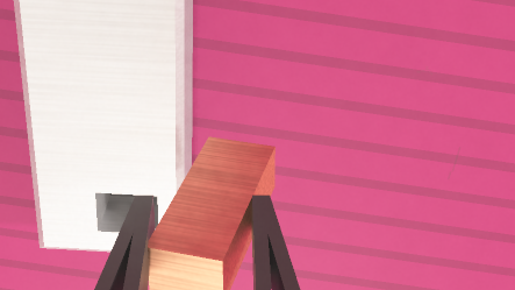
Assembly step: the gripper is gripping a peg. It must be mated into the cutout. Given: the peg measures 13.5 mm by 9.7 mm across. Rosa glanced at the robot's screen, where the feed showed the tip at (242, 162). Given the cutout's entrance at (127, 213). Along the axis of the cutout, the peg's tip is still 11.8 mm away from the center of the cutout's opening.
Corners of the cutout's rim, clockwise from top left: (95, 192), (157, 196), (158, 234), (97, 231)
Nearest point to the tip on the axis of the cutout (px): (118, 242)
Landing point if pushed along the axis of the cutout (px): (244, 135)
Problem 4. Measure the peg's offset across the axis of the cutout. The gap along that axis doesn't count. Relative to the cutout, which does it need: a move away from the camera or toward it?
away
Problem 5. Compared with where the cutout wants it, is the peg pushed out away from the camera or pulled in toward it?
Pulled in
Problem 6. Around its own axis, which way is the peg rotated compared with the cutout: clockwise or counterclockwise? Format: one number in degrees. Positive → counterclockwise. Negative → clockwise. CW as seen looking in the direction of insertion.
1.7
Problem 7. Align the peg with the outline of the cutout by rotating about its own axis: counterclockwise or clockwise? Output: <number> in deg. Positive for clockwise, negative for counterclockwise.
1.7
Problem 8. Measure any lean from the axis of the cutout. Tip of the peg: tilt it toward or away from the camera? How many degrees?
Away, 10.1°
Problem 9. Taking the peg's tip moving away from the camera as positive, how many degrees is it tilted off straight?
-10.1°
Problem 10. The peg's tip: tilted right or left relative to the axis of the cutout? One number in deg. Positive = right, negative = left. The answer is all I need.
11.5
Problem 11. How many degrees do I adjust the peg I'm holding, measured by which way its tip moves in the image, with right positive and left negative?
-11.5°
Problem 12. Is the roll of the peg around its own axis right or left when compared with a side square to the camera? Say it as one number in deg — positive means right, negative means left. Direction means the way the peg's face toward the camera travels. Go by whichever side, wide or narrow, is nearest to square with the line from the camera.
-22.4
